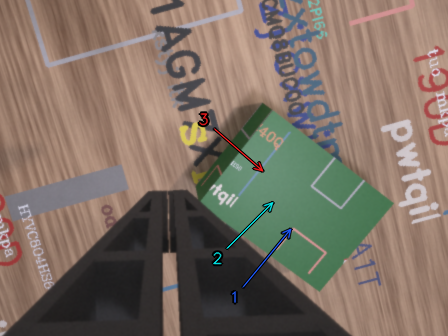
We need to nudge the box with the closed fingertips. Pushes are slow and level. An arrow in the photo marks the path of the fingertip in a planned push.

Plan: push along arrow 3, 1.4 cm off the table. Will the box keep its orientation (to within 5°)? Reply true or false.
true
